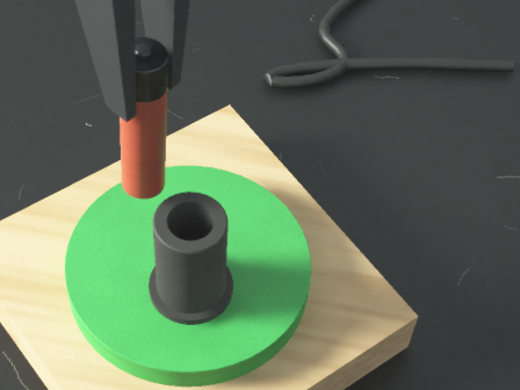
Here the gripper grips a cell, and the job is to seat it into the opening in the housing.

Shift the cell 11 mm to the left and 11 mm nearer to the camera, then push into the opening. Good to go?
Not yet. That move goes the wrong way. Swing the cell's tail end 2 degrees to the left and 2 degrees nearer to the camera, pivoting on its lower end. Shift the cell 11 mm to the right and 11 mm nearer to the camera. Then push it straight in.
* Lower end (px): (143, 183)
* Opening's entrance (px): (190, 221)
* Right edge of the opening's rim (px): (214, 220)
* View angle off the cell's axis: 39 degrees
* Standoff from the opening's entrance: 2 mm
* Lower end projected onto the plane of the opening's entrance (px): (143, 187)
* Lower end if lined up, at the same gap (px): (190, 217)
